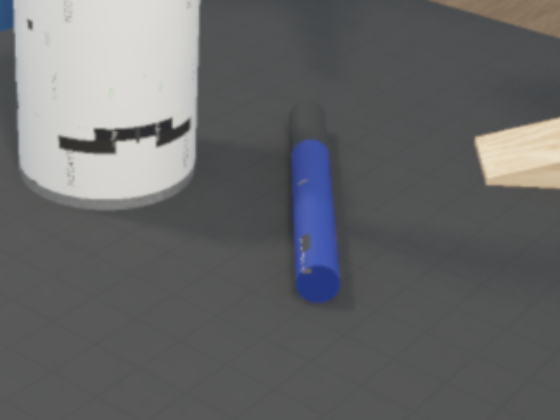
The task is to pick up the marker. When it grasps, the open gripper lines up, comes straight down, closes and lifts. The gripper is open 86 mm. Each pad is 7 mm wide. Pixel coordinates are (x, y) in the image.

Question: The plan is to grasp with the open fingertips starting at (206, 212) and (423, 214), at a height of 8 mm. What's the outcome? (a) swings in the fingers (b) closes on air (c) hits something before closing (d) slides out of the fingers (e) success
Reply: e
